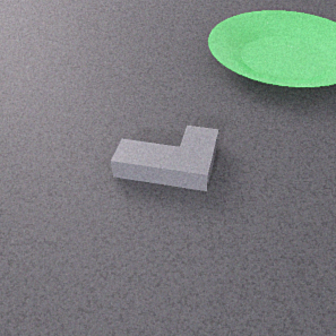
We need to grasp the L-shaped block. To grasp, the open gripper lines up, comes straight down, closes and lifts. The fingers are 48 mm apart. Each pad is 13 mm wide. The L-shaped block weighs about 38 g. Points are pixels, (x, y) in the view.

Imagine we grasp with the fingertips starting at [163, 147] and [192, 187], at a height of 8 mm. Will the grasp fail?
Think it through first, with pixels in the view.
Way in: clear.
The fingers overlap it by 9 mm from their tips.
Width at the pads: 38 mm
Once gripped, the pads press on it about 20° from head-on.
Weight: about 38 g
Center of mass: [173, 159], 9 mm horizontally from the middle of where it's gripped
The pads can hold that.
Answer: No.
